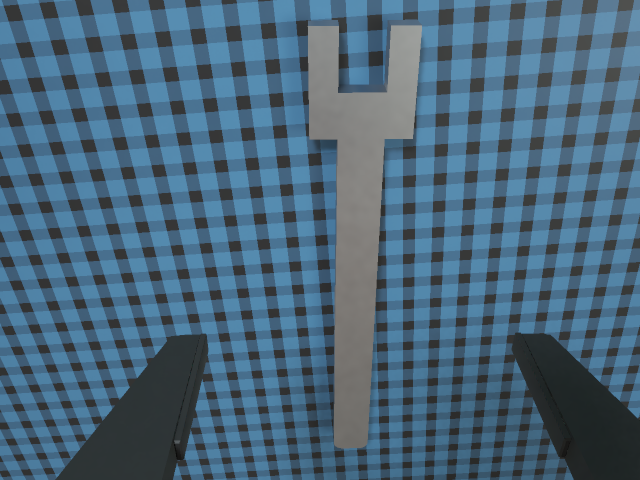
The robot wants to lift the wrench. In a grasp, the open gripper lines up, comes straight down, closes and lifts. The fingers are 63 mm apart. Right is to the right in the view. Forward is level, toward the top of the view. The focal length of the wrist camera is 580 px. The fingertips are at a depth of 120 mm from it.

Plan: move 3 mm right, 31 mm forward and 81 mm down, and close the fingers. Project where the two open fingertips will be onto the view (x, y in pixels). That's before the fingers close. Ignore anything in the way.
(248, 81) and (458, 82)

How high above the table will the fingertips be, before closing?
5 mm

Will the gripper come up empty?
No

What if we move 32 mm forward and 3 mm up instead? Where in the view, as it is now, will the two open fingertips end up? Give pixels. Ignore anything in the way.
(187, 210) and (548, 210)

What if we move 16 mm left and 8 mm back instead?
(137, 372) and (432, 370)

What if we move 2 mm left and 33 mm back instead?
(212, 449) and (480, 447)

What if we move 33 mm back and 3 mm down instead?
(223, 440) and (486, 438)

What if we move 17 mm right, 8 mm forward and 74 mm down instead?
(297, 162) and (500, 162)

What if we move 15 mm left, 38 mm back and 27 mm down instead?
(183, 383) and (408, 382)

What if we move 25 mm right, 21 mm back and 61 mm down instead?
(323, 265) and (522, 264)

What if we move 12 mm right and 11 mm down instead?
(268, 307) and (549, 306)
